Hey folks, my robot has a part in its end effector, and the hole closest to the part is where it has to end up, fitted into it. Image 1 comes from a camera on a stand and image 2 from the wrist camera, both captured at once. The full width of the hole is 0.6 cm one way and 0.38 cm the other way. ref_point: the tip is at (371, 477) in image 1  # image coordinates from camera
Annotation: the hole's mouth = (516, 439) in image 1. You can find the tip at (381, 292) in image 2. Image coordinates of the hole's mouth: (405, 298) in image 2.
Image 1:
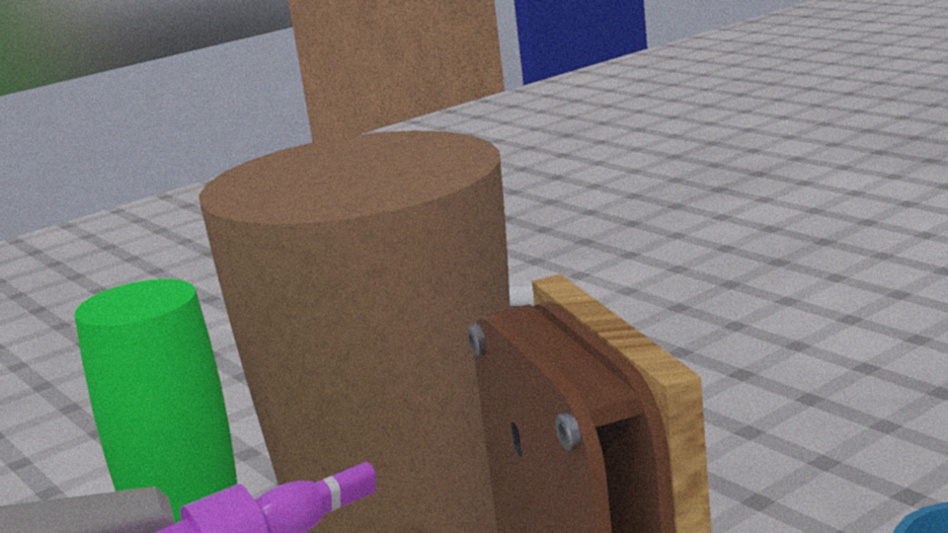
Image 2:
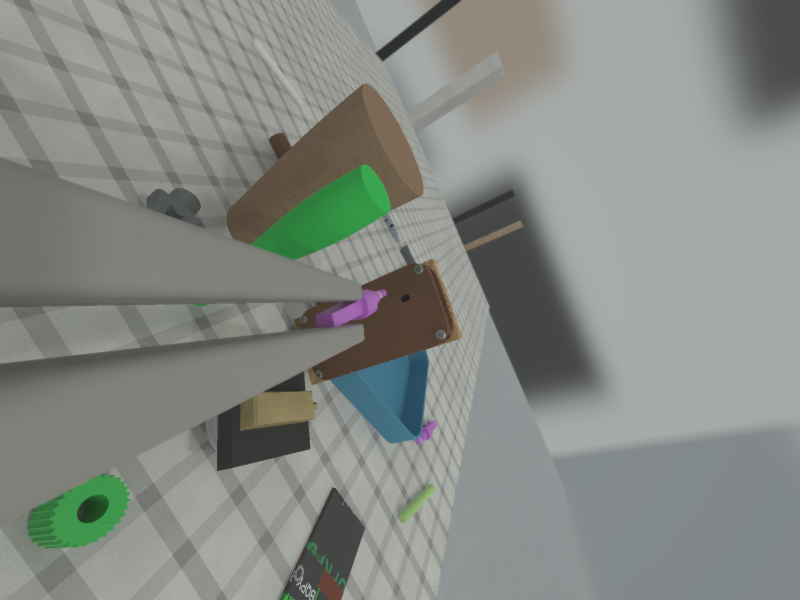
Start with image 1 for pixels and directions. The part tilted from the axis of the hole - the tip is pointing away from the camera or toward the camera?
away
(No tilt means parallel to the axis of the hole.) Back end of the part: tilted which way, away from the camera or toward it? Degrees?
Toward the camera, 12°
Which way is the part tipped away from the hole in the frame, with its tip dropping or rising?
rising
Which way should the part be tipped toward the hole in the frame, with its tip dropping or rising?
dropping
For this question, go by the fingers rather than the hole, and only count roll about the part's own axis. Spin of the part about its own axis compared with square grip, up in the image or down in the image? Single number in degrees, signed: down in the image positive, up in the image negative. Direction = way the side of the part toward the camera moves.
0
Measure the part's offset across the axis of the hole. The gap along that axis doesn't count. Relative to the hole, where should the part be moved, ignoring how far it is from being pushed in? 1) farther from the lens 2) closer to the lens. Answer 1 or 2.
2
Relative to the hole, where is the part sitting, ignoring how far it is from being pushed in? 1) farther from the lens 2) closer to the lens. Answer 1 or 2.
1
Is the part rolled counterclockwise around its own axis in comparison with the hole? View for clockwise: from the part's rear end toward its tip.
no
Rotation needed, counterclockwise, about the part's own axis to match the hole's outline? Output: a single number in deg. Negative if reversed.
16
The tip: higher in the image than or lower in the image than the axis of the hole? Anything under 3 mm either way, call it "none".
none
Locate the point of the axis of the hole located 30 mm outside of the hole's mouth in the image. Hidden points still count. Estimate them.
(349, 486)
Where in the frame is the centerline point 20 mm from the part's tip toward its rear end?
(264, 521)
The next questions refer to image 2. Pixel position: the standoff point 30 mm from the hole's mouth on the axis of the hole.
(381, 297)
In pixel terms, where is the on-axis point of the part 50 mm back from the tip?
(330, 318)
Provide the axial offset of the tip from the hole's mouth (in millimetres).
26 mm
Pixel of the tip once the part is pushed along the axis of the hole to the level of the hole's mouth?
(401, 293)
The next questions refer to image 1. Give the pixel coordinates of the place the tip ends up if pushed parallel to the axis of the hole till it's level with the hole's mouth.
(510, 437)
